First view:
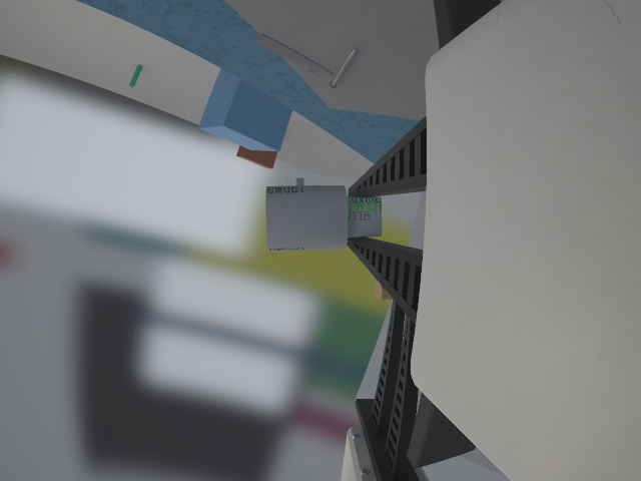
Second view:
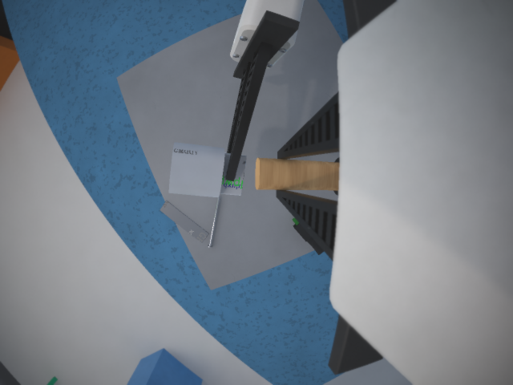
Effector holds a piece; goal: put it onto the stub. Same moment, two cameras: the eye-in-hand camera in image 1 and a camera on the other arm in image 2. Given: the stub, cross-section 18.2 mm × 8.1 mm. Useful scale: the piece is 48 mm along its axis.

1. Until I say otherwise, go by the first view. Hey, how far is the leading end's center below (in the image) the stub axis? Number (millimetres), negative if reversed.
-34
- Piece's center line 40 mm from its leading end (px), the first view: (286,218)
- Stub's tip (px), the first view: (377,289)
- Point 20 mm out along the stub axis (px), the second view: (222,172)
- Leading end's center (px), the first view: (373,216)
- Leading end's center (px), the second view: (241,174)

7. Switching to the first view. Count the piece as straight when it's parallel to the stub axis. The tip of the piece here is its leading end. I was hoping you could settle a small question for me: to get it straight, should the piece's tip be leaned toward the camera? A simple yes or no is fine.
Yes

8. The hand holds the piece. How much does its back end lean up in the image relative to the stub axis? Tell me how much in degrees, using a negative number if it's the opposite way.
-1

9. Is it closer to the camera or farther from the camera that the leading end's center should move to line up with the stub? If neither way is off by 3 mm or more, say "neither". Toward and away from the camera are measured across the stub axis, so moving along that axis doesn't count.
neither

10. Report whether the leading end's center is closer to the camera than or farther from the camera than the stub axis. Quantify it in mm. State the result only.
0 mm
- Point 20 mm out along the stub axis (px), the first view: (334,291)
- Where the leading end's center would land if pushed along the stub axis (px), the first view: (375,216)
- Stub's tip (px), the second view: (257,173)
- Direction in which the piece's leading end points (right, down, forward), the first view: [0.99, -0.03, 0.10]

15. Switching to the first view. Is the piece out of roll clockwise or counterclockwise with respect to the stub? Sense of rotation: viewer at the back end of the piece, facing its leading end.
Clockwise
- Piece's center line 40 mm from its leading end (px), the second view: (183,168)
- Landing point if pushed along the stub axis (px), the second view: (243,174)
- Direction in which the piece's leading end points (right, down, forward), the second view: [0.95, 0.09, 0.28]
